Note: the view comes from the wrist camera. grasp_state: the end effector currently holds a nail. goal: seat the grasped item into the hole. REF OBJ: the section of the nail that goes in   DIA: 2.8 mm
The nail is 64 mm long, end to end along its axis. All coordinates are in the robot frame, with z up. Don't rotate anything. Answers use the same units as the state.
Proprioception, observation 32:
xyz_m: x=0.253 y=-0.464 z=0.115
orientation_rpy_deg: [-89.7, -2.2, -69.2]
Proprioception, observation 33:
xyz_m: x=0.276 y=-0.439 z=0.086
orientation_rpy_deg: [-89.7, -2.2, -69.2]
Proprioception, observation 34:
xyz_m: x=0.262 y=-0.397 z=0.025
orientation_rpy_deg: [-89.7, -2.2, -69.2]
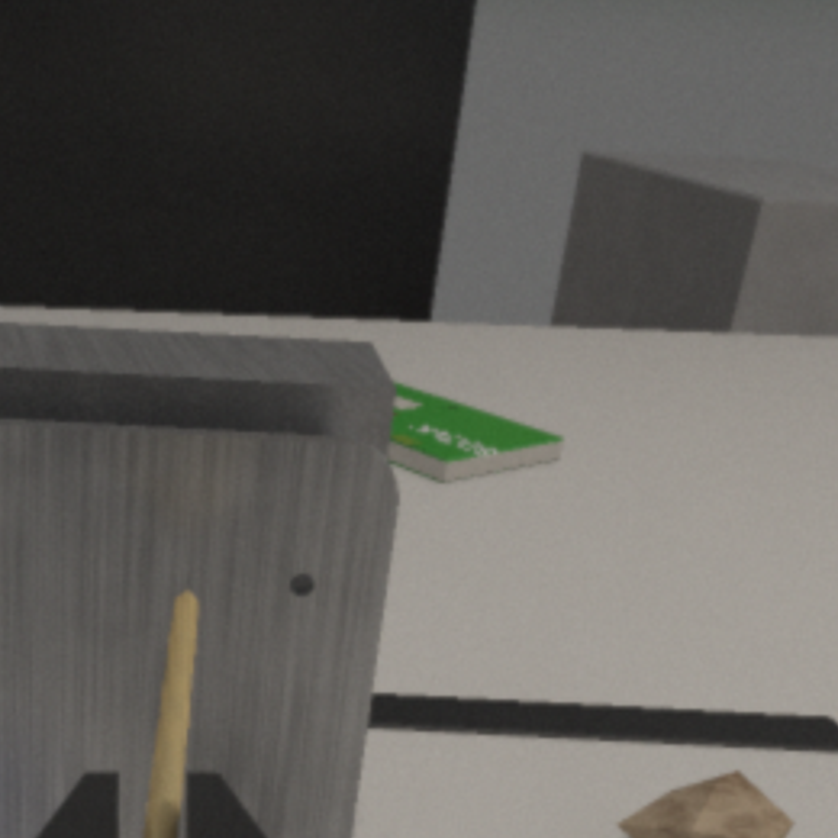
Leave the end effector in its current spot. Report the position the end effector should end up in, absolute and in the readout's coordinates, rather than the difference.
x=0.262 y=-0.397 z=0.025
